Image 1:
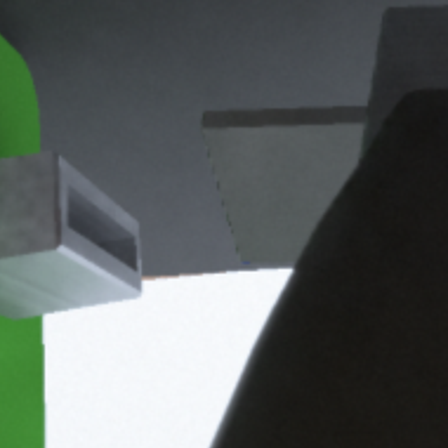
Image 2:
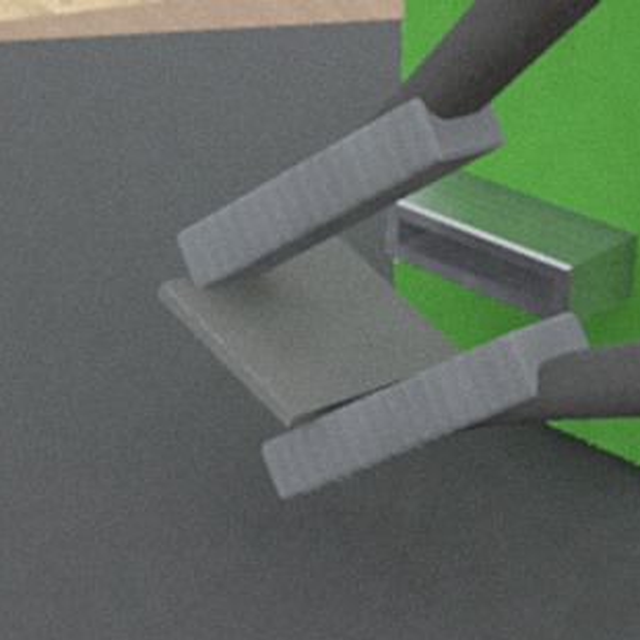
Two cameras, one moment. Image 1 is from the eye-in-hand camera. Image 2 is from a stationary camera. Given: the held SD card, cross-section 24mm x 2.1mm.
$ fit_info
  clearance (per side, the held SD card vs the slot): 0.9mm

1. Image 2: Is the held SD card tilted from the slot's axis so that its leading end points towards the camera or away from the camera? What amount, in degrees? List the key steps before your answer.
Leading end at [399, 301]
30 mm back along its center line: [235, 351]
If it were straight, that would be at [226, 381]
The difference has a component of 18.5 px towards the camera
At about 5.28 px/mm, that's 18.5 / 5.28 = 3.5 mm
Its tail end leans asin(3.5 / 30) = 7° that way, so its leading end points away from the camera
Final answer: Away, 7°
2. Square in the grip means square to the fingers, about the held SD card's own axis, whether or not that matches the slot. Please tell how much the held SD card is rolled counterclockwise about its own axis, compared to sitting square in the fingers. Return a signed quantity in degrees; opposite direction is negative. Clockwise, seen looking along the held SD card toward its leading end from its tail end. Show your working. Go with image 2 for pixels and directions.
Across its leading end, its midline runs from [336, 241] to [464, 363]
Square in the fingers, that would run from [363, 212] to [435, 390]
So it's rolled about 30° counterclockwise
Final answer: 30
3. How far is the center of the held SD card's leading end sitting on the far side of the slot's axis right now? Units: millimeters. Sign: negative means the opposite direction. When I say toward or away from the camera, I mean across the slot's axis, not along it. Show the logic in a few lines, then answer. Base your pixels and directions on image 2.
Image 2: leading end at [399, 301], slot at [473, 261]
Image 1: leading end at [222, 192], slot at [105, 232]
Let g be the gap along the axis, d the offset away from image 2's camera, and s the offset downward in image 2
s ≈ 0.7 mm
In image 2 it looks 10.4 mm out along the axis: 0.71 g + 0.7 d = 10.4
In image 1 it looks 11.6 mm out along the axis: 0.97 g + 0.21 d - 0.09 s = 11.6
Solving: g = 11.3 mm, d = 3.4 mm
Final answer: 3.4
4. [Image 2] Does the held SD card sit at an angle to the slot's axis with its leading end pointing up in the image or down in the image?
Down
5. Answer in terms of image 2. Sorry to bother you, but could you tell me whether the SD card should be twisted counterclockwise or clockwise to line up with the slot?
Counterclockwise
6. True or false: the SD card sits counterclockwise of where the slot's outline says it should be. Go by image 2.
False.
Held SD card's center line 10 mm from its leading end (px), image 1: [320, 189]
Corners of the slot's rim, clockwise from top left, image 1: [66, 182], [135, 236], [137, 272], [67, 226]
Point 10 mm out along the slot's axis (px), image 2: [420, 285]
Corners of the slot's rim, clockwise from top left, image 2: [398, 217], [553, 279], [551, 307], [397, 244]
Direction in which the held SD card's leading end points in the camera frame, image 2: [0.66, -0.26, 0.71]
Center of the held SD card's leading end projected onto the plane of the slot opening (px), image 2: [458, 274]
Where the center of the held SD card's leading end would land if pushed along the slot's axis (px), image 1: [110, 211]
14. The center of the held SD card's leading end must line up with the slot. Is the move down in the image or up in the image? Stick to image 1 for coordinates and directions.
Down
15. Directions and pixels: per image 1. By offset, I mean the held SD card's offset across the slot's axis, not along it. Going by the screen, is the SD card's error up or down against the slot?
The error is up on the screen.
